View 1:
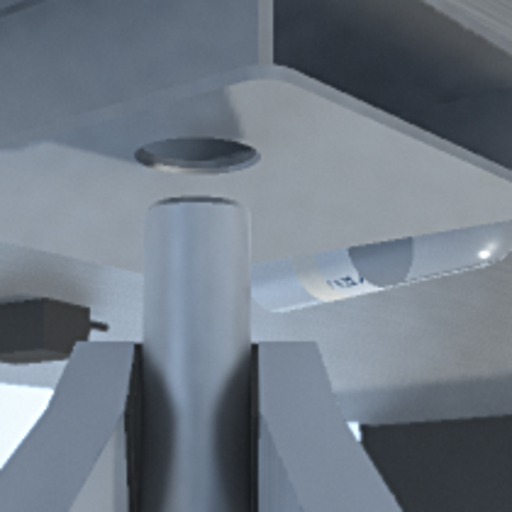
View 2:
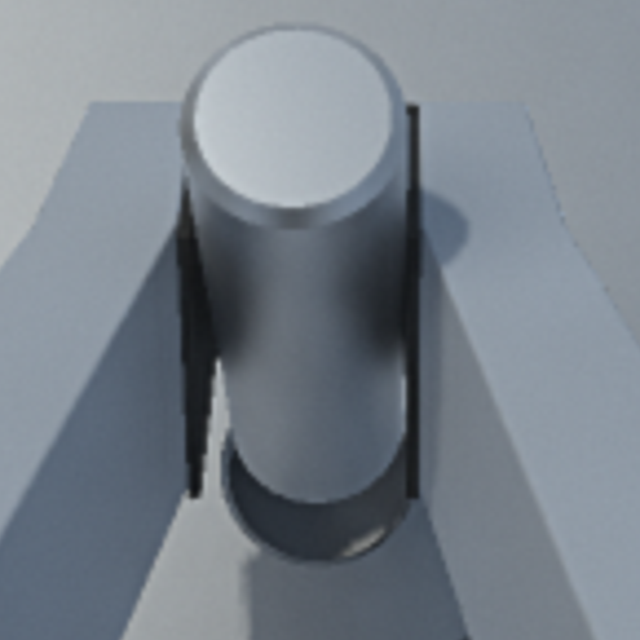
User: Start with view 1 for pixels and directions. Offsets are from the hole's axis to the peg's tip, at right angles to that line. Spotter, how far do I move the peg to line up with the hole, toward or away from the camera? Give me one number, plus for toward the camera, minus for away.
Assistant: +2 mm

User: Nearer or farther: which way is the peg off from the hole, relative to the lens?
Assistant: Farther

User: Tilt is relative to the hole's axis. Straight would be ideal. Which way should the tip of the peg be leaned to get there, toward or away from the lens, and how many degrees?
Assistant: Away from the lens, 3.1°

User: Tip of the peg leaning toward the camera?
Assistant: Yes
